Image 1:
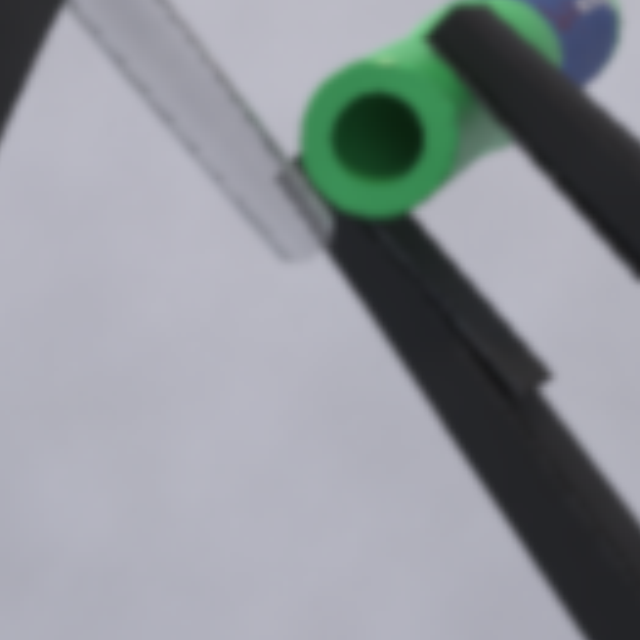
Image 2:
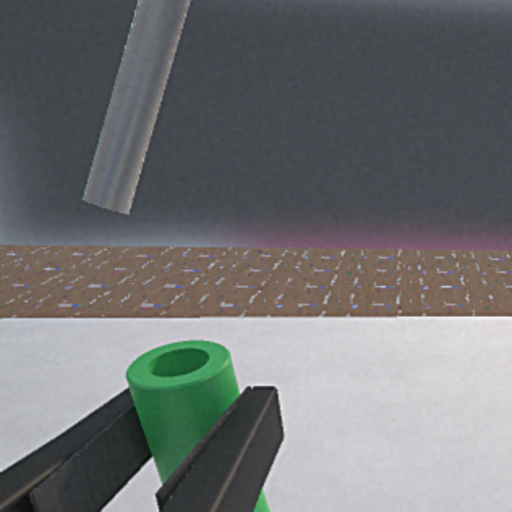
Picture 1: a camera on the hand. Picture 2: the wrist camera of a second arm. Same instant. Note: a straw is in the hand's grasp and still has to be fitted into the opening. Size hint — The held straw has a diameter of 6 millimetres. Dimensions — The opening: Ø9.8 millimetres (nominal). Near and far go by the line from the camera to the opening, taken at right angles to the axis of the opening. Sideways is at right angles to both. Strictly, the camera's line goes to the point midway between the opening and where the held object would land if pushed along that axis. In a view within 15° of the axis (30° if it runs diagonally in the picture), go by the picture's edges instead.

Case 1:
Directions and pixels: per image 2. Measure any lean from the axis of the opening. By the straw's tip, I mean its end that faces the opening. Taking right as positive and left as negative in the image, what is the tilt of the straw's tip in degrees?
-29°

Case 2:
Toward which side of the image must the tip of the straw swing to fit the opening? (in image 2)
Right

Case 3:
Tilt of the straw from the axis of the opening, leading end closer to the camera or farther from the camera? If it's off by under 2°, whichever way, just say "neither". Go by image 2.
Closer

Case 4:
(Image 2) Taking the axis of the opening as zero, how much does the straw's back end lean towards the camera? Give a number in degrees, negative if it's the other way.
-10
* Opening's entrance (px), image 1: [378, 138]
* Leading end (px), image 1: [299, 232]
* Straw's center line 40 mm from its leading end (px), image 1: [160, 56]
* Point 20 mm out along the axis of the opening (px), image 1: [322, 173]
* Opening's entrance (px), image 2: [178, 362]
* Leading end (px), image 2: [105, 206]
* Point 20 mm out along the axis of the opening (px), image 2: [146, 251]
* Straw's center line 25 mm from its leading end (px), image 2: [153, 38]
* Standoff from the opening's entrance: 28 mm
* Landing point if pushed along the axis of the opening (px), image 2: [156, 371]
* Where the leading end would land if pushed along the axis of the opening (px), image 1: [380, 175]

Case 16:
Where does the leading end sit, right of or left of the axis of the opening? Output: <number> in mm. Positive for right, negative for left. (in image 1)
0
